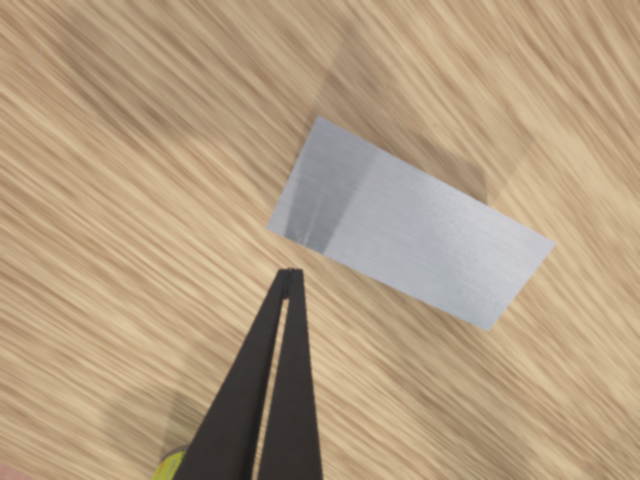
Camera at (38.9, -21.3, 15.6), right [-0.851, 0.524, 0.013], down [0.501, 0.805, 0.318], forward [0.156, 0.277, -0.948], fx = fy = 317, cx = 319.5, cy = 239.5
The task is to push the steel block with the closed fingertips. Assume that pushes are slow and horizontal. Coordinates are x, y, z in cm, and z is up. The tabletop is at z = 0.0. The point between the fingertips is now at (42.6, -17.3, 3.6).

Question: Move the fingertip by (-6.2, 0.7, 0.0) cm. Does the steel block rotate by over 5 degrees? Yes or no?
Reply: Yes

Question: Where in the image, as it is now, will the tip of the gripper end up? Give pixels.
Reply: (434, 208)

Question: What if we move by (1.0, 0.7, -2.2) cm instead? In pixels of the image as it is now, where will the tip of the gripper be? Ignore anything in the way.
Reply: (285, 275)

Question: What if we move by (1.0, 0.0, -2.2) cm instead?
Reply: (276, 263)

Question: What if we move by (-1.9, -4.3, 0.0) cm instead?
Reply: (270, 154)

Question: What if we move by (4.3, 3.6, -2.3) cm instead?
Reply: (264, 345)
